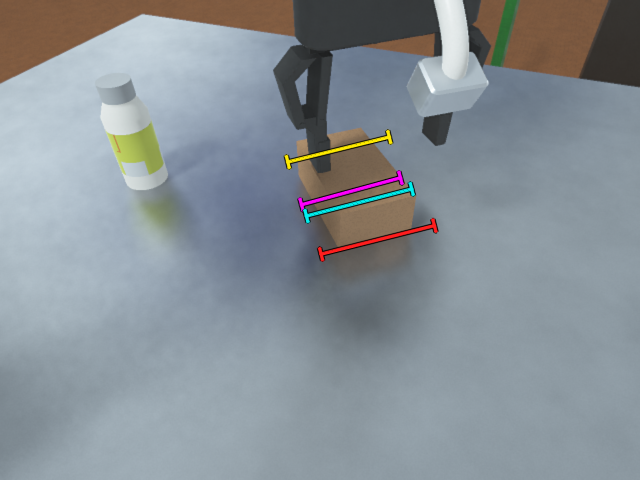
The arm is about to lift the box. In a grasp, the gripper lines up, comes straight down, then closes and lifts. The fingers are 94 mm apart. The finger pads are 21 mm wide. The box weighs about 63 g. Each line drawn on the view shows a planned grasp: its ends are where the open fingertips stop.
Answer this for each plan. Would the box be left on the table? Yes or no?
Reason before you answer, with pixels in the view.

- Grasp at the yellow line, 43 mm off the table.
Open fingertips: (287, 161) and (389, 137)
Way in: clear.
Between the pads: nothing. They close 5 mm short of it.
Answer: Yes
